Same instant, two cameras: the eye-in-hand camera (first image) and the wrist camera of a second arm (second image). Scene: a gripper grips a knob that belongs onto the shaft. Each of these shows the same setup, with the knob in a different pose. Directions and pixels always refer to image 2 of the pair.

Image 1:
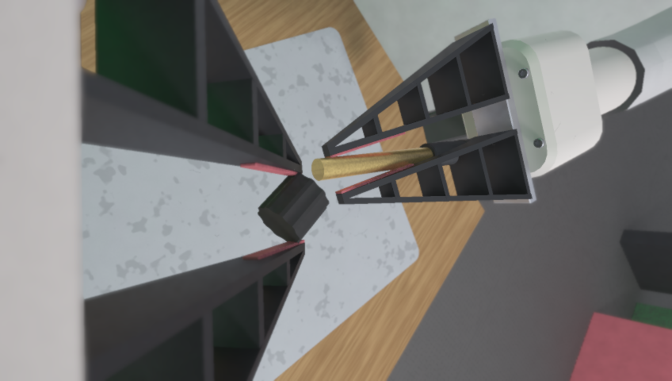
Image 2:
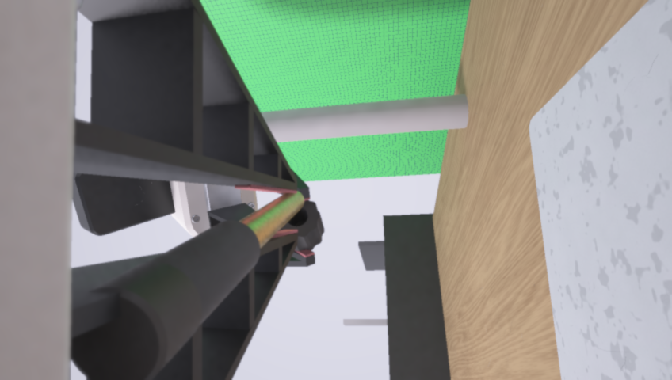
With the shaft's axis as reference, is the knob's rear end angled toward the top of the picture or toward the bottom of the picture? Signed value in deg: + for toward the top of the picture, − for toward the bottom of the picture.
-35.0

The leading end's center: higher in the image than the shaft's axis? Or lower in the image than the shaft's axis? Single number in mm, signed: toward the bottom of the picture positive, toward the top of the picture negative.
+7.2
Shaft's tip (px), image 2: [293, 200]

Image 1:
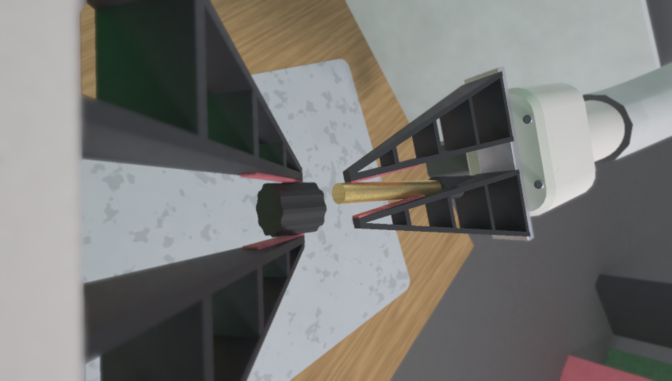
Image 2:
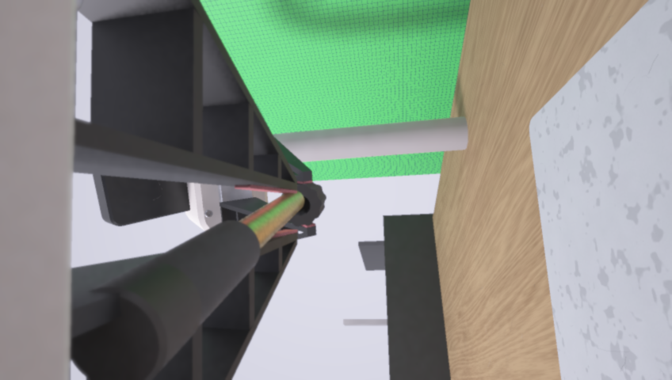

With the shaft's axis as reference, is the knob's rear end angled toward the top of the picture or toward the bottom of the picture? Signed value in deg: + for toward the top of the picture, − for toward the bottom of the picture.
0.0

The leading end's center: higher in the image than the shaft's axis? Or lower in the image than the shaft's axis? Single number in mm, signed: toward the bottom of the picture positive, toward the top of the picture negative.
+4.2
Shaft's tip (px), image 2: [293, 200]

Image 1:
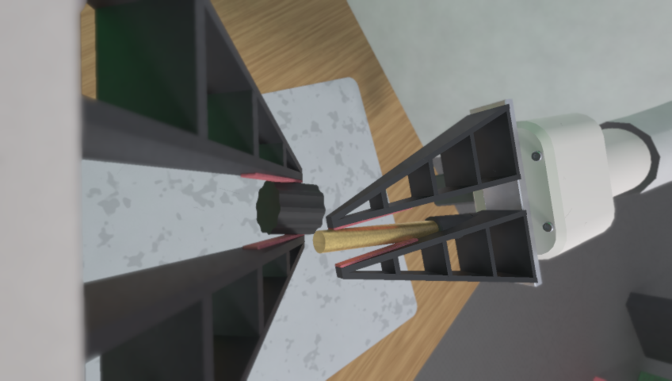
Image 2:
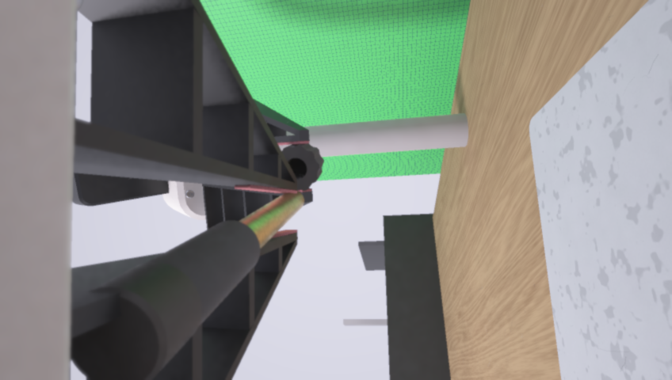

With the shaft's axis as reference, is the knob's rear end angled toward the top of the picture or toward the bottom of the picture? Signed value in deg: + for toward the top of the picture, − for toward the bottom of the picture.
+4.2

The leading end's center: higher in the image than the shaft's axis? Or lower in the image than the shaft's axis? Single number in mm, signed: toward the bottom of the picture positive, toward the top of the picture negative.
-11.9
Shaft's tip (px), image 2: [293, 200]

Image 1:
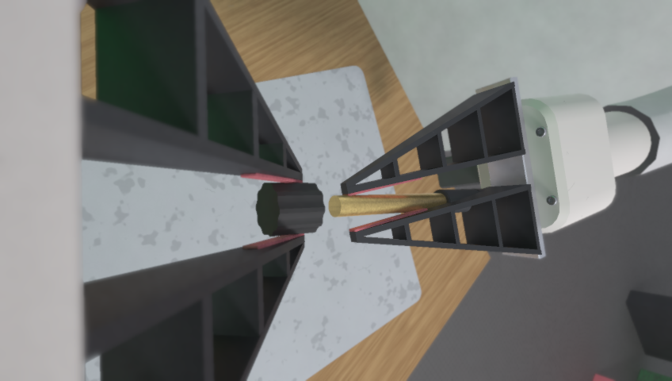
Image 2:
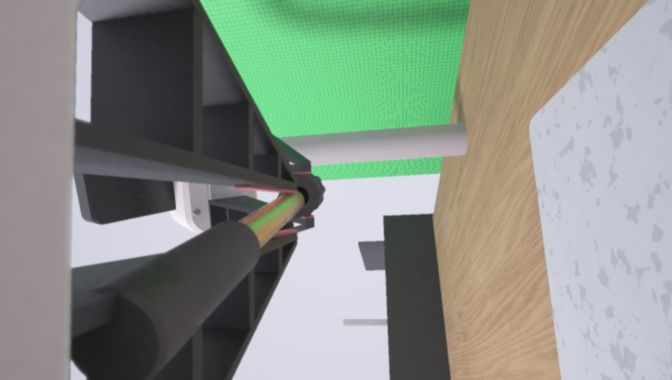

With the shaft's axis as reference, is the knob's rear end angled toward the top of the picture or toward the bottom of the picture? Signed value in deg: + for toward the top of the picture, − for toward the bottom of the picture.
0.0

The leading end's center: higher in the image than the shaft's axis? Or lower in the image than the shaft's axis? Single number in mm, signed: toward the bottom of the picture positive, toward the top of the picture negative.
0.0
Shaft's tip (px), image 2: [293, 200]

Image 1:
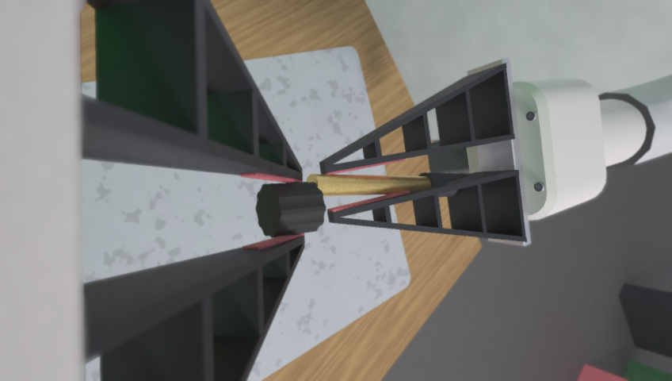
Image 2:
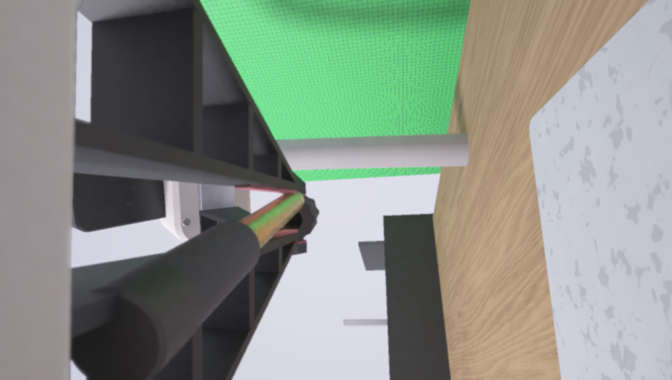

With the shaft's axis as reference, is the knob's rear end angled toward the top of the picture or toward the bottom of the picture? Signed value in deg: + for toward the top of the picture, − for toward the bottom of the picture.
-2.6

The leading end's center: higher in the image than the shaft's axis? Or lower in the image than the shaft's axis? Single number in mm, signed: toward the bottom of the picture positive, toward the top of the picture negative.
+7.7
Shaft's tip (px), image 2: [293, 200]

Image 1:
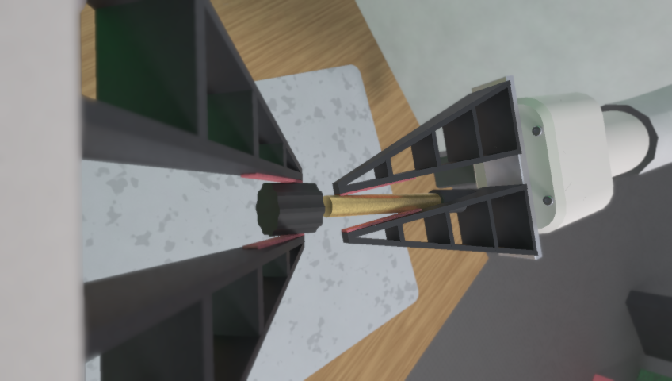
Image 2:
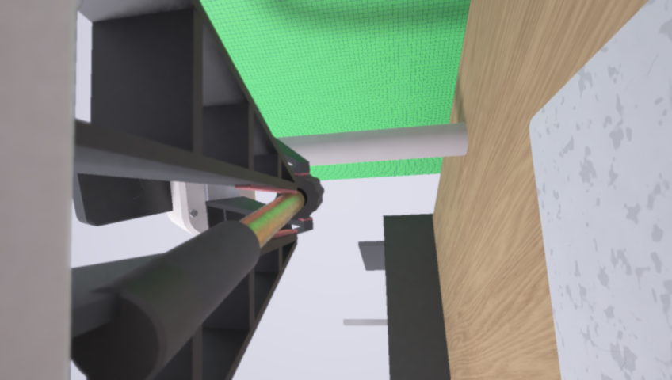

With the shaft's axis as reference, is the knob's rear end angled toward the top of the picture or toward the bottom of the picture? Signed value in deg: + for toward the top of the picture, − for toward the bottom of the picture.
0.0

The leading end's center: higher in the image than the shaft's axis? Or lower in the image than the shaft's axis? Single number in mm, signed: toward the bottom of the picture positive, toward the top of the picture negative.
+0.1
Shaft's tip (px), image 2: [293, 200]
